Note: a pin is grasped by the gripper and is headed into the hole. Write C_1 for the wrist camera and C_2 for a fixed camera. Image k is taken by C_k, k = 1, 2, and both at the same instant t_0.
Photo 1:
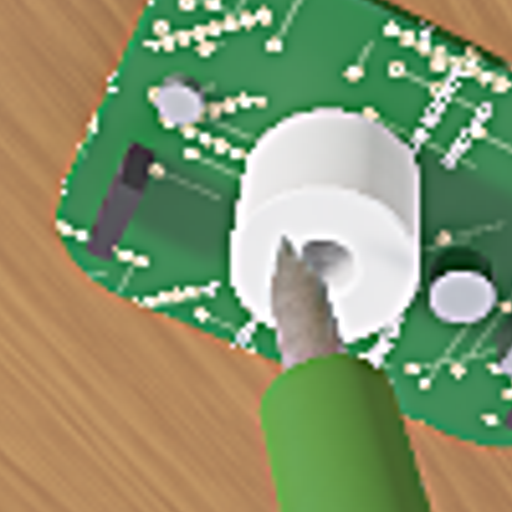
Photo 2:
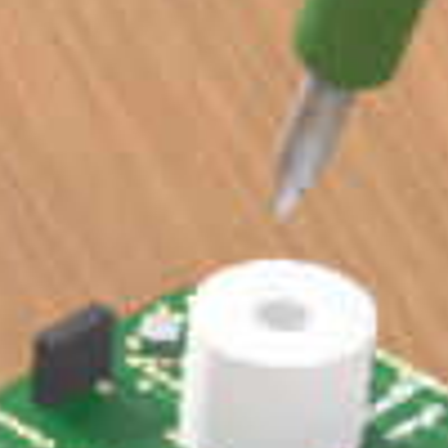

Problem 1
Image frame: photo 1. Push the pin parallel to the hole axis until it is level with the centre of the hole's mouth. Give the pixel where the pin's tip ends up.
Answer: [288, 204]
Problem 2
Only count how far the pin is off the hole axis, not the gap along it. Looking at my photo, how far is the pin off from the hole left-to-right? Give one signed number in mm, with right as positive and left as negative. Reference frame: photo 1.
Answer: -4.5 mm
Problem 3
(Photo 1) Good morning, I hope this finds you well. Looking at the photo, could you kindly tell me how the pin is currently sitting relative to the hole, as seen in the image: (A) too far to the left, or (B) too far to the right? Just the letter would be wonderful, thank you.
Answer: A
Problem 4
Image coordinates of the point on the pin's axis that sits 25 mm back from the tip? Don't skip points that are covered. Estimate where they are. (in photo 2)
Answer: [349, 38]
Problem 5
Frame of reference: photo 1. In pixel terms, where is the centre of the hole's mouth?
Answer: [324, 270]
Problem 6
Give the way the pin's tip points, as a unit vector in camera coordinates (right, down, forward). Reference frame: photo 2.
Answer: [-0.19, 0.57, 0.80]
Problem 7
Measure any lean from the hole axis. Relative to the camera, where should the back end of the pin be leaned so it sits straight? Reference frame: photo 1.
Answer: Toward the camera
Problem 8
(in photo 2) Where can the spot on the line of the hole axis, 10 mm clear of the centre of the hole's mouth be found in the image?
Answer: [293, 232]
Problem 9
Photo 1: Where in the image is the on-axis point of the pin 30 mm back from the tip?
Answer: [341, 460]
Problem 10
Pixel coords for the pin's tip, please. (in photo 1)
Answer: [283, 239]
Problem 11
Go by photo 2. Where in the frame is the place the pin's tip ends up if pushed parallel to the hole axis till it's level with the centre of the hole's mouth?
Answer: [270, 266]
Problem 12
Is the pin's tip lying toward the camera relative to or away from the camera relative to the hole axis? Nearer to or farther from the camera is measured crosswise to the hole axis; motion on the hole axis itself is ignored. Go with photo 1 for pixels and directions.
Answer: toward
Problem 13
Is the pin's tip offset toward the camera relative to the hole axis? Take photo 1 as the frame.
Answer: yes
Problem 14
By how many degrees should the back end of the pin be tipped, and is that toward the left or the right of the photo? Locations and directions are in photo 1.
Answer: 14°, toward the left.
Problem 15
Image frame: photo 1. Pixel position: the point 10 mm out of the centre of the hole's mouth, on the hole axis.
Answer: [318, 328]
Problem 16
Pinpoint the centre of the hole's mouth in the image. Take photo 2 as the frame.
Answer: [284, 311]
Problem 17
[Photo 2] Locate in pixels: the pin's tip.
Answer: [276, 218]
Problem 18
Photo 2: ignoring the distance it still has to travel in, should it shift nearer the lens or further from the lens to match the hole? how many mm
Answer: nearer the lens, 8.6 mm
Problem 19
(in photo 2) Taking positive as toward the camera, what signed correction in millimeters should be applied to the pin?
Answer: +8.6 mm
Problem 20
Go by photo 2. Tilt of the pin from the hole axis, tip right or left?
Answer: left
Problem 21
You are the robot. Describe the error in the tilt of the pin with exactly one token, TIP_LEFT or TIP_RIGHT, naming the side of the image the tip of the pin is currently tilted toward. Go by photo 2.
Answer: TIP_LEFT
